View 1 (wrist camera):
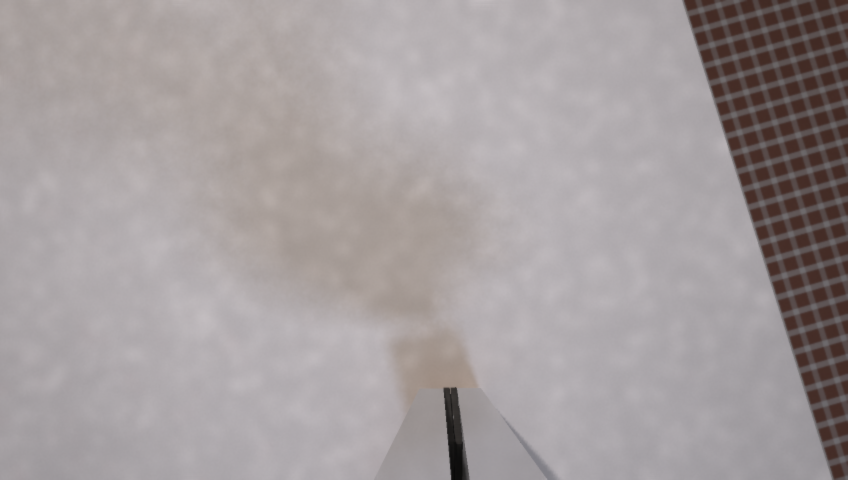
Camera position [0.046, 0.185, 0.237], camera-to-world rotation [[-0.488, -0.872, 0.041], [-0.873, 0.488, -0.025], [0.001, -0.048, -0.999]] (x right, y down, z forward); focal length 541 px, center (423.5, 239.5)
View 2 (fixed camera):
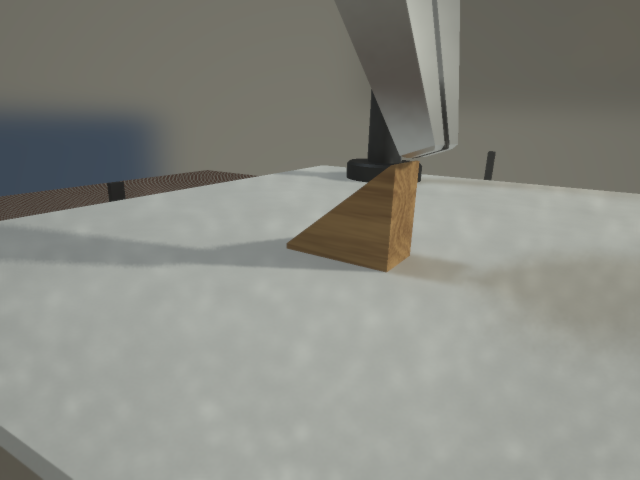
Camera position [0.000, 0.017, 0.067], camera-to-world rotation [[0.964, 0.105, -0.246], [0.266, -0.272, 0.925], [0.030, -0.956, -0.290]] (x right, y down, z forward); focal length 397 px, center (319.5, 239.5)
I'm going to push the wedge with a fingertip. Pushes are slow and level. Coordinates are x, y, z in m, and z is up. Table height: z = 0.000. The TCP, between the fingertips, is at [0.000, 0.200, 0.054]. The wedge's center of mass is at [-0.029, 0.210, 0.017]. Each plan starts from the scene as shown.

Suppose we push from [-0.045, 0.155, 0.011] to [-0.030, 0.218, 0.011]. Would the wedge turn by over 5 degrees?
Yes.

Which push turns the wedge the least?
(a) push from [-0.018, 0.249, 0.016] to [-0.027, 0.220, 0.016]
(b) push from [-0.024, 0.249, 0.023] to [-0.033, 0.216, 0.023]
(a)

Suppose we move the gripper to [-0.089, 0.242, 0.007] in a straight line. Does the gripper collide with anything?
Yes.

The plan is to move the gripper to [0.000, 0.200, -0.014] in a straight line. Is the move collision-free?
No

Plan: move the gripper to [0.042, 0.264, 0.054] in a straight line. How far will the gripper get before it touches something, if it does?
All the way

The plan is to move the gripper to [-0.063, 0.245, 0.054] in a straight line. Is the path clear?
Yes

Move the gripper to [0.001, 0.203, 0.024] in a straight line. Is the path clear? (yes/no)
no

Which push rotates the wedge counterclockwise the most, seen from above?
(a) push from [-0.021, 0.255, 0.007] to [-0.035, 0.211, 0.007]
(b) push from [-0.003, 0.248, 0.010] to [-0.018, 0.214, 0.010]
(a)
